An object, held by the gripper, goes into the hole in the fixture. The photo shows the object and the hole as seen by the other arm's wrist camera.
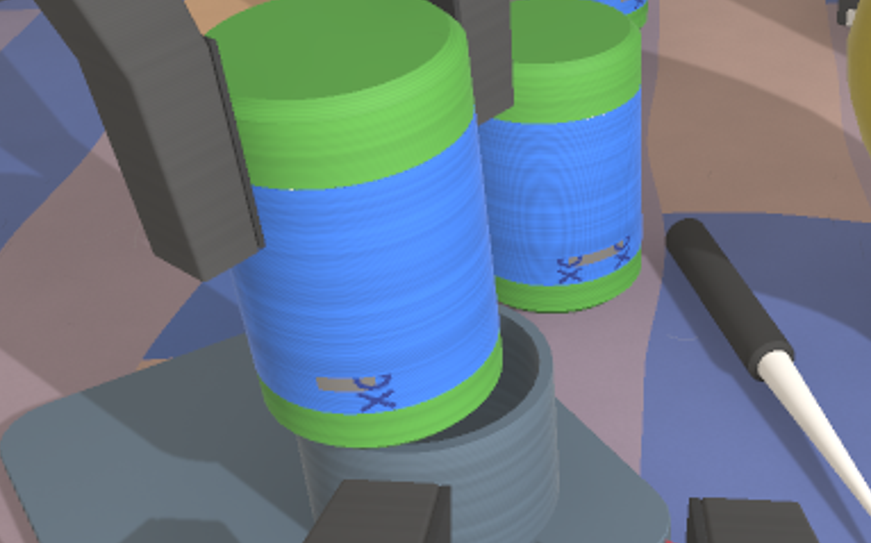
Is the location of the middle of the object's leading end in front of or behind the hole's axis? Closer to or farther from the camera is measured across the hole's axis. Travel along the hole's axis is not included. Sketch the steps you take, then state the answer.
Lower end at [384, 377], hole at [420, 367]
Gap along the axis ≈ 2.5 mm
Pushed straight in, it lands at [386, 390]
Its miss has a component of 17.9 px toward the viewer
Scale that way ≈ 3.77 px/mm
Offset = 17.9 / 3.77 = 4.7 mm
Final answer: in front
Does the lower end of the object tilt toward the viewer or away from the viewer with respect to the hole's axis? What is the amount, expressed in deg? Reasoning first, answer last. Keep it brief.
If it were straight, the object would be seen about 54° from end-on
It's seen about 52° from end-on
Its tail end leans 54 - 52 = 2° toward the viewer, so its lower end points away from the viewer
Final answer: away, 2°
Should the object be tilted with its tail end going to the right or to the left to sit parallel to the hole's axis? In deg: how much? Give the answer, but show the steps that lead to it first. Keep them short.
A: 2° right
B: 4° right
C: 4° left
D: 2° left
Lower end at [384, 377]
50 mm back along its center line: [329, 79]
If it were straight, that would be at [339, 74]
The difference has a component of 10.9 px to the left
At about 7.69 px/mm, that's 10.9 / 7.69 = 1.4 mm
Its tail end leans asin(1.4 / 50) = 2° that way, so its lower end points to the right
Final answer: A
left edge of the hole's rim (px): [300, 383]
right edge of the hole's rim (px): [538, 351]
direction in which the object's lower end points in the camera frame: [0.07, 0.77, 0.63]
